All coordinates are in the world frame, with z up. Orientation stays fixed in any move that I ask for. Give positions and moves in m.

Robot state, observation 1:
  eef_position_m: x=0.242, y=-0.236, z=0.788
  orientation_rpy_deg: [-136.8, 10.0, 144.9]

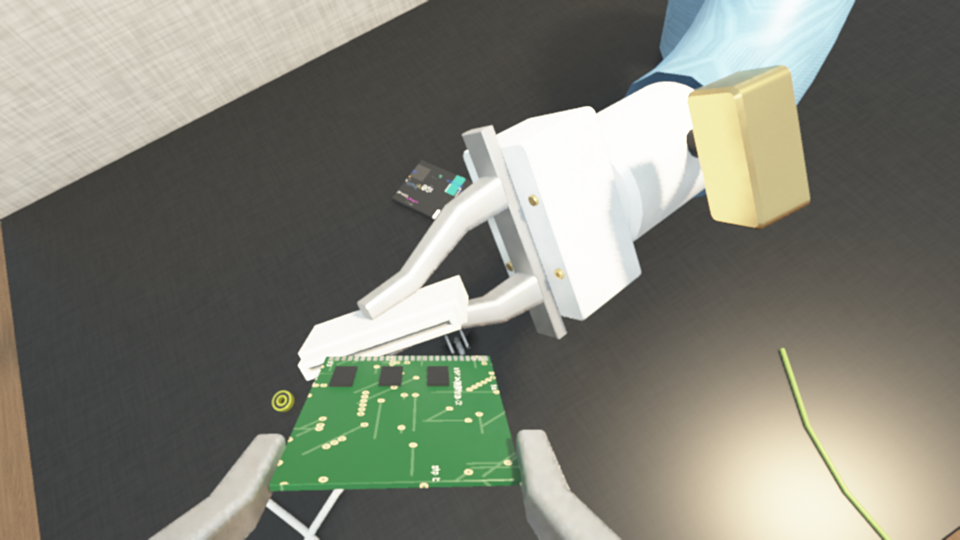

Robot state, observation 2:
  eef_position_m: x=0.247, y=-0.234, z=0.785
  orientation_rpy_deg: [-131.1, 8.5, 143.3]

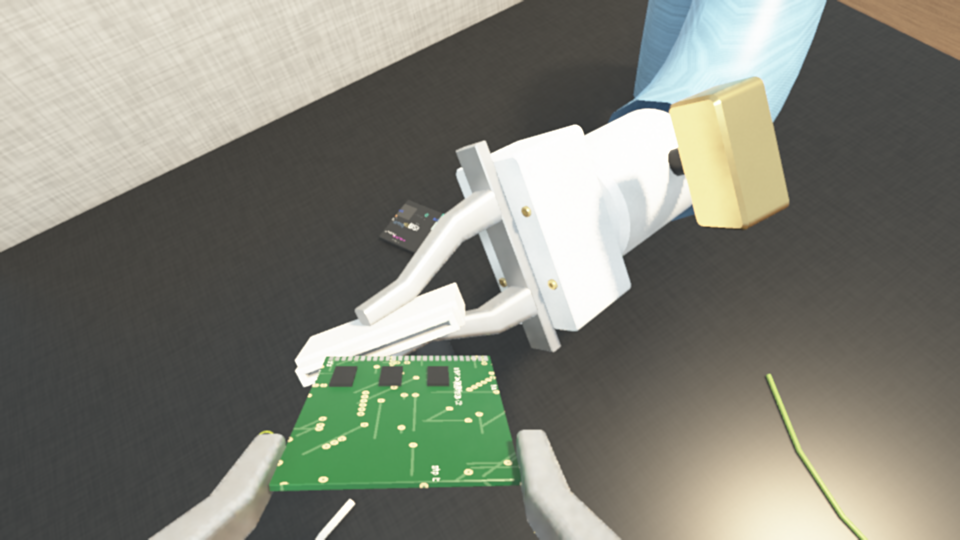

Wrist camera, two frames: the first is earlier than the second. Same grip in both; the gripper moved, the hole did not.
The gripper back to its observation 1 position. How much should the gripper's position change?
x=-0.005, y=-0.002, z=0.003
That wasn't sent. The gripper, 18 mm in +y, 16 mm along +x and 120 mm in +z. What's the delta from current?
x=0.016, y=0.018, z=0.120
